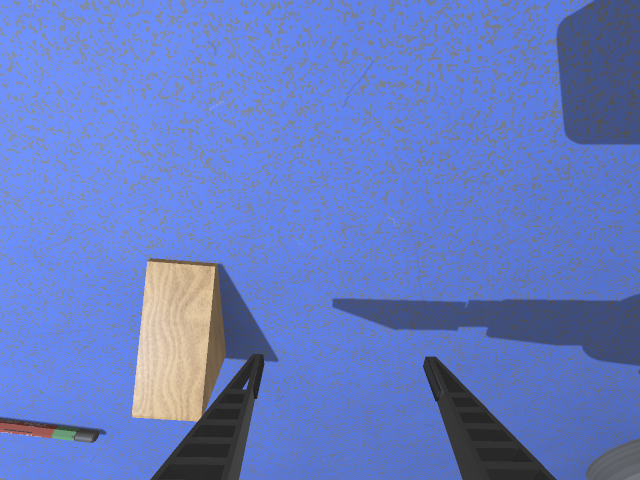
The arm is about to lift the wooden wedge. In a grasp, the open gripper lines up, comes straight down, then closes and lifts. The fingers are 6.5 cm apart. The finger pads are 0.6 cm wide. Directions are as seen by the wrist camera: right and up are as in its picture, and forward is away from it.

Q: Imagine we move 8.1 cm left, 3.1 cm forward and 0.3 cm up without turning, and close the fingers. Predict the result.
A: It's held firmly, and lifts cleanly.
